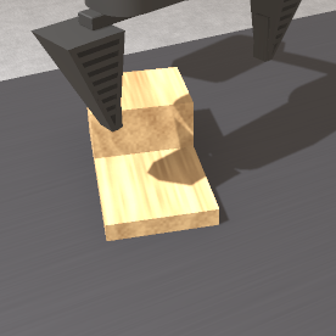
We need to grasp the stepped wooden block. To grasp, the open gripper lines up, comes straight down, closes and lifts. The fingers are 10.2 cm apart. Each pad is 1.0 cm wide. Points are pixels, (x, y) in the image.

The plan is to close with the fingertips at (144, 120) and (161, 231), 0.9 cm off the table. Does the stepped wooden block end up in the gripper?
No.
